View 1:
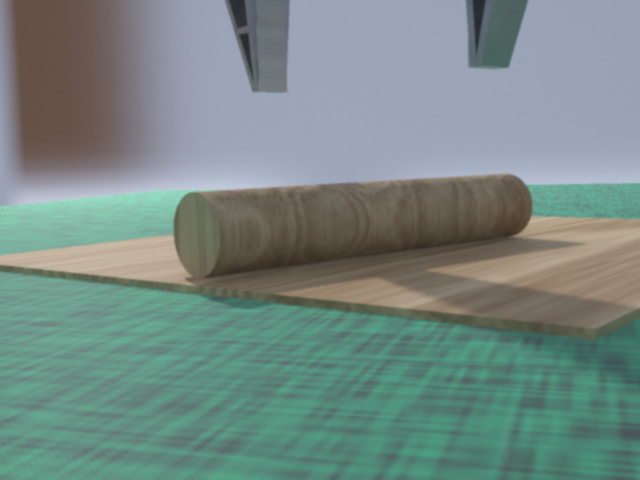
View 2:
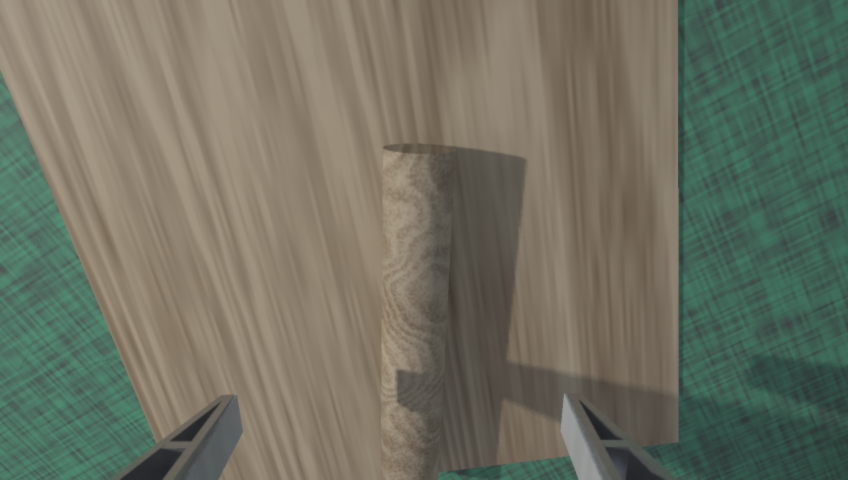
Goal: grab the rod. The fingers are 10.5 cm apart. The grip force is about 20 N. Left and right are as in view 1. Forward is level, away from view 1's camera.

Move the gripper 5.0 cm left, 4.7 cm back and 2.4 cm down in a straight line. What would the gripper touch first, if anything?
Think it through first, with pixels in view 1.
Path of the gripper's tip: (365, 81) to (217, 151)
Height above the table: 6.4 cm to 3.9 cm
Nothing is in the way.
Answer: Nothing
